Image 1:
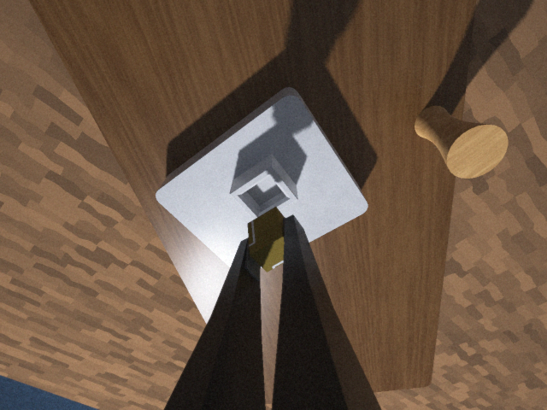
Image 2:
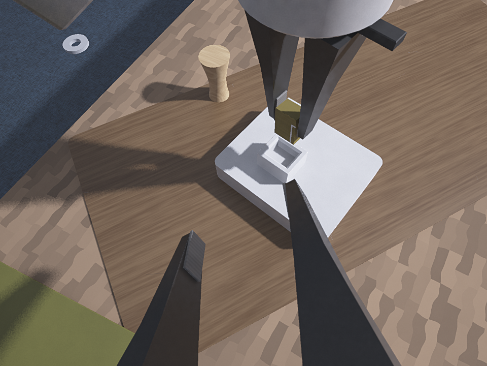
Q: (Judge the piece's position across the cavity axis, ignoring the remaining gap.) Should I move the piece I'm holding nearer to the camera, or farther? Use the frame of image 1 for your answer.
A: I should move it nearer.
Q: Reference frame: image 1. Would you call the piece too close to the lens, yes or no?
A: No
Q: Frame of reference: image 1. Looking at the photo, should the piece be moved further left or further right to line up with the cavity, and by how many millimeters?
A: Further left, 3.8 mm
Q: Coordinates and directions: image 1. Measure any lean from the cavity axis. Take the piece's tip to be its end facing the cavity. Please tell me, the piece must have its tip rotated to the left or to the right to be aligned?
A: To the right.
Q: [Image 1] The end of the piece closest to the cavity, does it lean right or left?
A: It leans left.
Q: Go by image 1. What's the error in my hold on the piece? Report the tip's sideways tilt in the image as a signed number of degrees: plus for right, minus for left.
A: -6.8°
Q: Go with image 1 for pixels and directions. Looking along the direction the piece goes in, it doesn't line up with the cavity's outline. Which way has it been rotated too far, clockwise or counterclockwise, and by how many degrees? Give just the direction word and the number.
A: clockwise 3.4
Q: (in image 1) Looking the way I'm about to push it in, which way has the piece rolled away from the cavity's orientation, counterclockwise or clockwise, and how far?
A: Clockwise, 3.4°.
